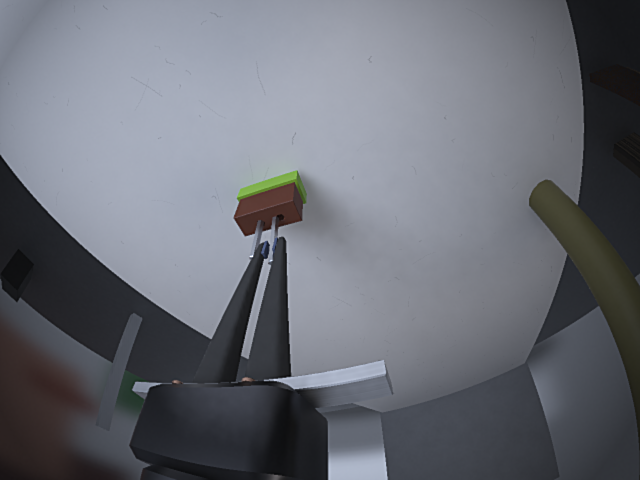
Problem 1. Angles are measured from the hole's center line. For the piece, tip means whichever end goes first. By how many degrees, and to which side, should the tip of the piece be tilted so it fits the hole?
3° to the right
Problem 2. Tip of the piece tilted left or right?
Left
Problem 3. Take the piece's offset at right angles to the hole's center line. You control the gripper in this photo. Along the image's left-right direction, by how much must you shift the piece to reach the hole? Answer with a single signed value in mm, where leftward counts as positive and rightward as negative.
-4 mm
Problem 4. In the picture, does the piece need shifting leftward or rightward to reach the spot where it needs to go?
It needs shifting rightward.
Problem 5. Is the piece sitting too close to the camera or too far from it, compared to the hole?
Too far
